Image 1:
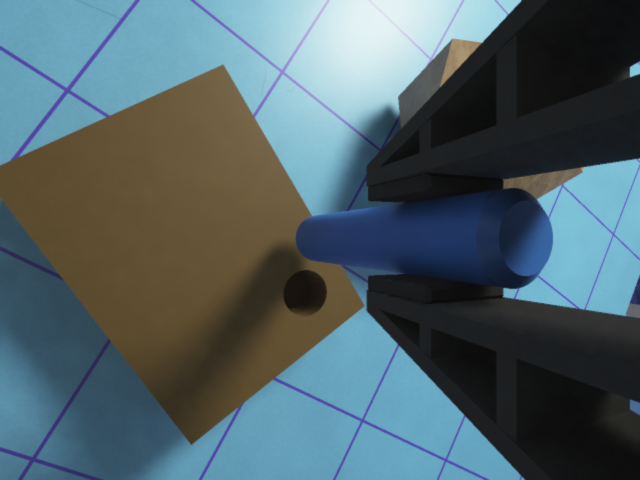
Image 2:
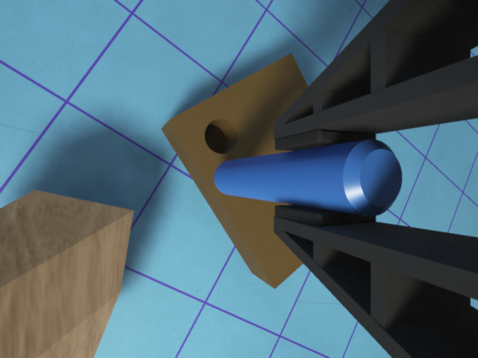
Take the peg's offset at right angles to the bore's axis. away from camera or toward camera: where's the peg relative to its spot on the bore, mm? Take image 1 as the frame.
toward camera, 2.9 mm
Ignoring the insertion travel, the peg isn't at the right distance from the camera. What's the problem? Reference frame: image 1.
It's too close to the camera.
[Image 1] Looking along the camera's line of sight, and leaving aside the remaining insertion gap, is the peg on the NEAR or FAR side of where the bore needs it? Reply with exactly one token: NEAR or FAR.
NEAR
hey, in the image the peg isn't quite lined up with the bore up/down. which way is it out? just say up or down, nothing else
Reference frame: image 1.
up
